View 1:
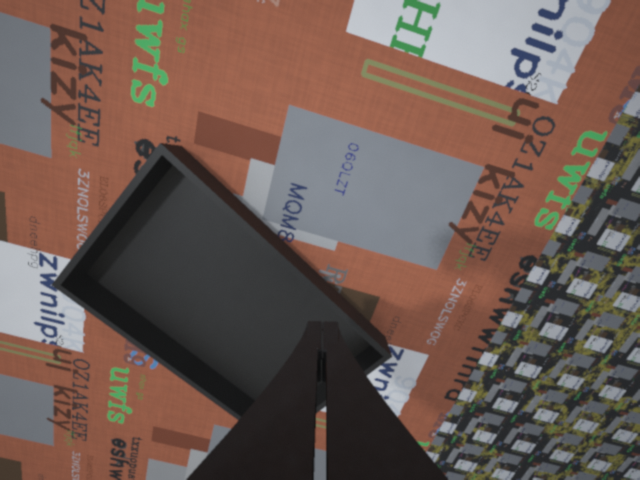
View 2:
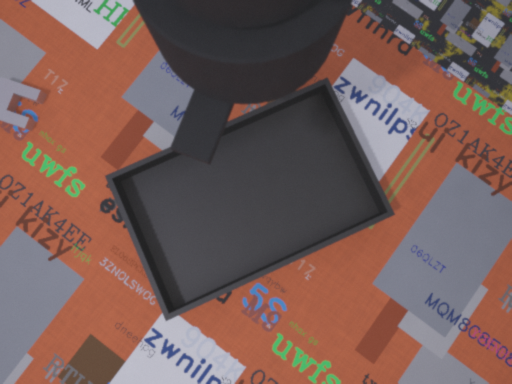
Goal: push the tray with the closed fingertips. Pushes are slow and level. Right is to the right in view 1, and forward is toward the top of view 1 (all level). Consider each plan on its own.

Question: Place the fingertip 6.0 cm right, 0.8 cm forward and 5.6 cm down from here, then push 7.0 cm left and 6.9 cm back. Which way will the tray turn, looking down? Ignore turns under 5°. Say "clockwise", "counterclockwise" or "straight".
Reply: clockwise

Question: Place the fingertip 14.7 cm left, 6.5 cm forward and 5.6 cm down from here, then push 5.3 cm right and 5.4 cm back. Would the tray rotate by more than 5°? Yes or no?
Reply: No

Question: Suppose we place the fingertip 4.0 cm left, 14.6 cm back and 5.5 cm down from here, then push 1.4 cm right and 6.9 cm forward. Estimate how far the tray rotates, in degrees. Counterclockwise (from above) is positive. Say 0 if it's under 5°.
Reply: 13
